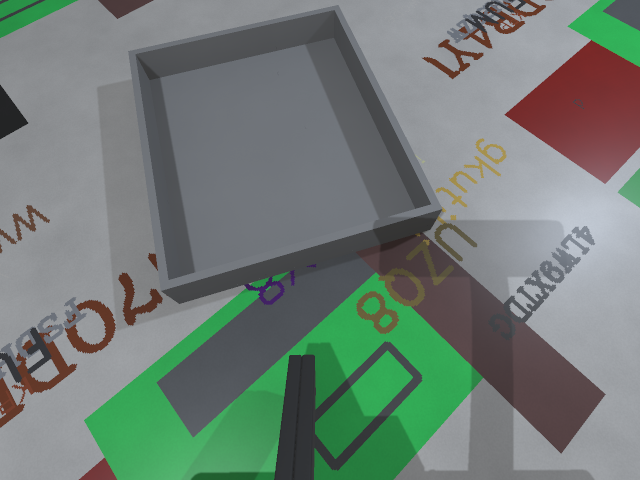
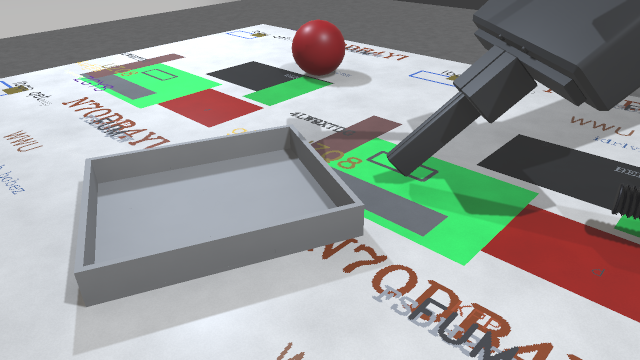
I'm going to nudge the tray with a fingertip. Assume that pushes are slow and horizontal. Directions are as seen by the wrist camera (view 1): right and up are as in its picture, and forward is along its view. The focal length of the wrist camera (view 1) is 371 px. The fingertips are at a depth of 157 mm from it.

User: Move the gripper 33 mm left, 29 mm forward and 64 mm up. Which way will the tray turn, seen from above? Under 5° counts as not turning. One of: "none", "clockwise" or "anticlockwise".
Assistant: clockwise

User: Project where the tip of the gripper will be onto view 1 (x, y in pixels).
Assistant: (239, 224)

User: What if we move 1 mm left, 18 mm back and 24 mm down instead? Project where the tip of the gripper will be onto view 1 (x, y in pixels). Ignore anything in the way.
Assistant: (297, 452)

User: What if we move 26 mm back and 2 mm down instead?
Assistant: (299, 403)

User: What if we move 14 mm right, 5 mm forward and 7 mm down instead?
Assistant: (335, 382)
